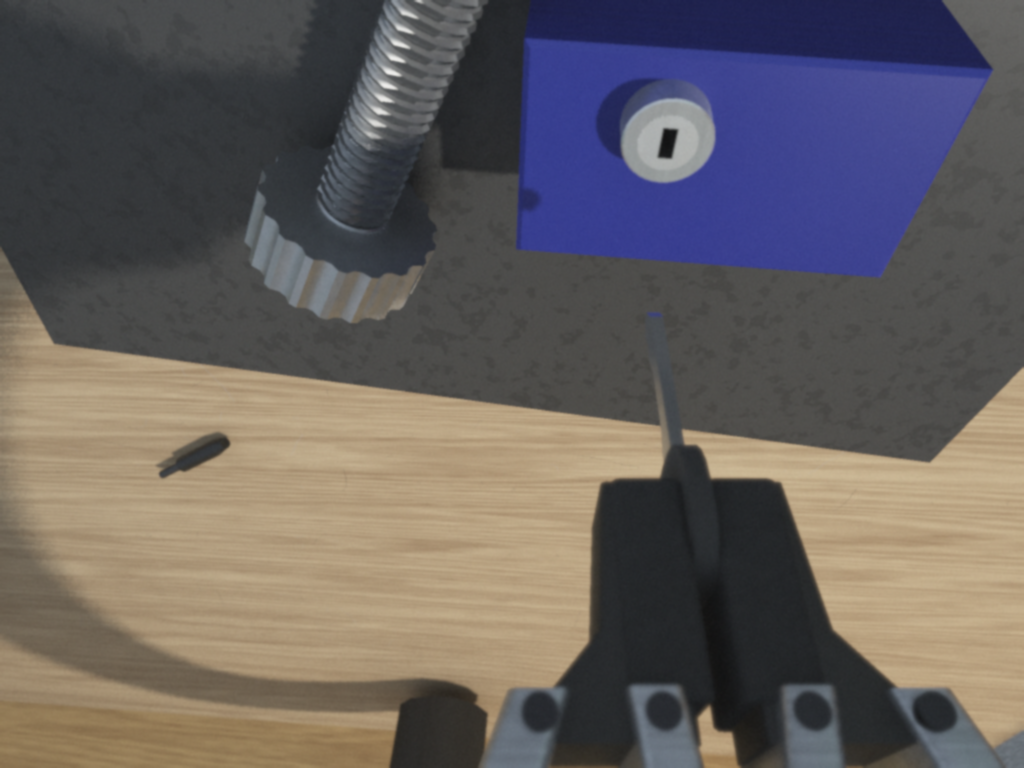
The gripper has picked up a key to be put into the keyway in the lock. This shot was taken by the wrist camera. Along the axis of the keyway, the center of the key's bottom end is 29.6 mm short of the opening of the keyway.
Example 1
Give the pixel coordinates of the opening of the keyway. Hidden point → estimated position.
[667, 143]
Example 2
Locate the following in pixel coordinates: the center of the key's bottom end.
[652, 315]
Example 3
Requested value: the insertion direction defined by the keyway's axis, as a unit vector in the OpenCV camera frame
[0.09, -0.75, 0.65]
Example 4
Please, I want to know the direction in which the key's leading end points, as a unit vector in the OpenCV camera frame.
[0.00, -0.80, 0.60]
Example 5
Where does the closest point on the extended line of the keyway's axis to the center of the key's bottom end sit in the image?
[677, 234]
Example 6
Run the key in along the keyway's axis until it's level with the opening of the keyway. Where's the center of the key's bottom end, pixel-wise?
[646, 223]
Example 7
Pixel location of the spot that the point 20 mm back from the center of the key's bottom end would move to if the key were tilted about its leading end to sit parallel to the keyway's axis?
[656, 393]
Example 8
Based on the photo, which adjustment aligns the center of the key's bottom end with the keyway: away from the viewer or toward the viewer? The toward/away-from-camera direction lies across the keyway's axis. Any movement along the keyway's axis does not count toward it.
toward
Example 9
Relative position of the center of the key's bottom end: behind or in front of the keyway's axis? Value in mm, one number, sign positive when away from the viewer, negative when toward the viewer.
+18.8
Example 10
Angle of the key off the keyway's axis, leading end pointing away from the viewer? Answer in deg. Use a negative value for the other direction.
-5
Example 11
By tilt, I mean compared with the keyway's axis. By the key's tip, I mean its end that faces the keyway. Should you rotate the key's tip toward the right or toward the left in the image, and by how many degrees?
Toward the right, 4°
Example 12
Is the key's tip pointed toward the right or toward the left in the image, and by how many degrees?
Toward the left, 4°
